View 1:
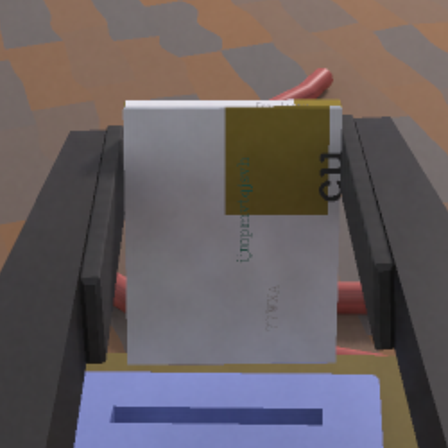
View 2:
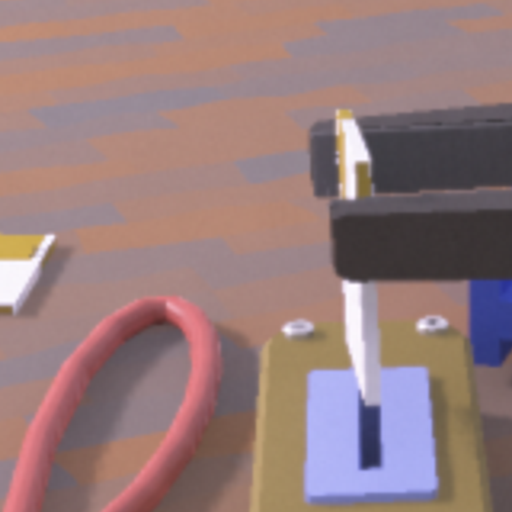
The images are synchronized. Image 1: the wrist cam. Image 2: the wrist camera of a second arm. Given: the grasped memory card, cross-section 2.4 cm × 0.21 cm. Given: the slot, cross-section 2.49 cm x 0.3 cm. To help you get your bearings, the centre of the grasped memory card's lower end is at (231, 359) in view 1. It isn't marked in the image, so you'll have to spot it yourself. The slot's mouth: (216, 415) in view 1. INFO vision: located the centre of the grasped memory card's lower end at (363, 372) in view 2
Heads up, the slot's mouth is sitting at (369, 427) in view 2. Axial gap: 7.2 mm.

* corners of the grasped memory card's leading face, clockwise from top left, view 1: (128, 355), (333, 353), (335, 364), (127, 366)
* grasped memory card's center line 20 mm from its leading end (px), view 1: (232, 202)
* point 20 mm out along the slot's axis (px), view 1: (208, 261)
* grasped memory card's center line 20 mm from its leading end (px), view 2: (357, 226)
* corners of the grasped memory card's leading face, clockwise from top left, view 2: (347, 340), (362, 339), (381, 405), (365, 406)
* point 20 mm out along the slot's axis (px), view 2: (362, 287)
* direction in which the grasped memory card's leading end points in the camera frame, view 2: [-0.01, 0.89, 0.46]
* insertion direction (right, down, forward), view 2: [-0.02, 0.86, 0.50]
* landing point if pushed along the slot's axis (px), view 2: (366, 421)
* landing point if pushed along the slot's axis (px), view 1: (234, 413)
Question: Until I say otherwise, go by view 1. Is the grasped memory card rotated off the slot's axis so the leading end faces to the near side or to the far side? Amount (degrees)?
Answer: 0°
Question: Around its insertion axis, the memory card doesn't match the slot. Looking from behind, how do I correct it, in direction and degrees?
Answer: Clockwise by 5°
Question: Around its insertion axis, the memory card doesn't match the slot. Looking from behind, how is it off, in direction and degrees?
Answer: Counter-clockwise by 5°
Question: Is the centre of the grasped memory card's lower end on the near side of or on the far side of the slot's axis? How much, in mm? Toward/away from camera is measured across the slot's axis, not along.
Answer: 0.2 mm to the far side
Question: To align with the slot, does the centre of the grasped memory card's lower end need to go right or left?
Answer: left
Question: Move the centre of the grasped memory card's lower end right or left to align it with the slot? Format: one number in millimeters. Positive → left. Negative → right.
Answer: 2.1
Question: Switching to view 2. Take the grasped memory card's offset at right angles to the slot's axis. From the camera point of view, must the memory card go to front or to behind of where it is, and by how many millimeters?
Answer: To front, 2.1 mm
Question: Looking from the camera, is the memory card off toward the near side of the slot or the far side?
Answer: Far side
